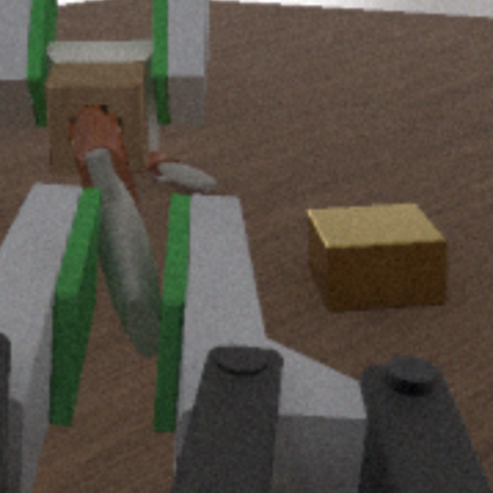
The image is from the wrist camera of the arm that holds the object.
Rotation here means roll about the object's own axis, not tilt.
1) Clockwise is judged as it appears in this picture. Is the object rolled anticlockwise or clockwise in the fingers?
Anticlockwise
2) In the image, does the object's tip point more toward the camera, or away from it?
Away
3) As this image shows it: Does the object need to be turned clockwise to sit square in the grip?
Yes
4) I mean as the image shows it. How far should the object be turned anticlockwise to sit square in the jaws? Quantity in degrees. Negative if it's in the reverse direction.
-18
